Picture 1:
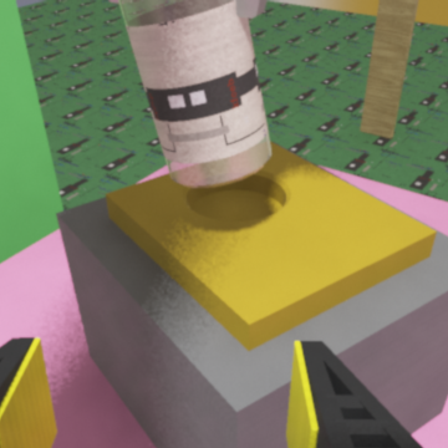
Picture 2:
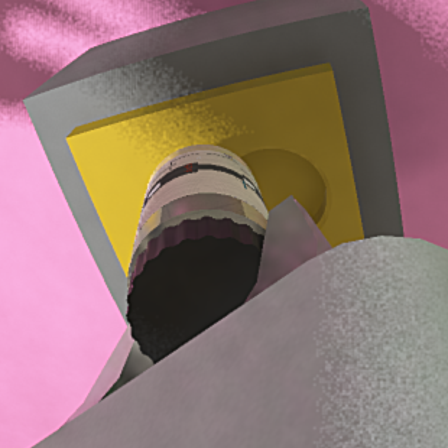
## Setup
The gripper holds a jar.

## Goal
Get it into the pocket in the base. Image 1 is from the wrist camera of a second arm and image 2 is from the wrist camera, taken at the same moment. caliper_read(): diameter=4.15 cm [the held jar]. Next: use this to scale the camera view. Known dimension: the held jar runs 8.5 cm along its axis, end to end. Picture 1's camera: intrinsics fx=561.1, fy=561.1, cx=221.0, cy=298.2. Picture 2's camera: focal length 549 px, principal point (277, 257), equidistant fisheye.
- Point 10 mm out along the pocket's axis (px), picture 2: (271, 212)
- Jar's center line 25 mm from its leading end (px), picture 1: (206, 104)
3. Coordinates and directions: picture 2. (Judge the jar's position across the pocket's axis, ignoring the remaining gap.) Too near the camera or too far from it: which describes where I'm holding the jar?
Too near the camera.
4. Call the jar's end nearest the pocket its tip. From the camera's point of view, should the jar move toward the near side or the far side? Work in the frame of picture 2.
Toward the far side.
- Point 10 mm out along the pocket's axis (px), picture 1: (236, 173)
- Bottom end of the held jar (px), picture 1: (221, 166)
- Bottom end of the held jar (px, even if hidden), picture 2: (202, 197)
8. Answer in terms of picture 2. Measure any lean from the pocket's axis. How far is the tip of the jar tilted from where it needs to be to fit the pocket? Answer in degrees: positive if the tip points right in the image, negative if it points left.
-7°
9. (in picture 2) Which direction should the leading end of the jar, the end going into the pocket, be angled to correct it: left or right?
right
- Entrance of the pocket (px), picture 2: (271, 201)
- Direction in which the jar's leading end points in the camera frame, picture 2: [-0.15, -0.42, 0.90]
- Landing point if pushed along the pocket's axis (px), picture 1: (222, 227)
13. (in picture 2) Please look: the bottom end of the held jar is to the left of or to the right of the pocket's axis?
Left
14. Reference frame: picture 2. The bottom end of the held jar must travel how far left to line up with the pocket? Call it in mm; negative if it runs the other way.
-27.8
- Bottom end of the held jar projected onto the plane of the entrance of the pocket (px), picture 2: (210, 165)
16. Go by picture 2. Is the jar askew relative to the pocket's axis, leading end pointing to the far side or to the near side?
Far side
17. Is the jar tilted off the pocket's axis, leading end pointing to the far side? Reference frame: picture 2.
Yes
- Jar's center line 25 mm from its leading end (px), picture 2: (203, 221)
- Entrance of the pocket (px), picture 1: (236, 192)
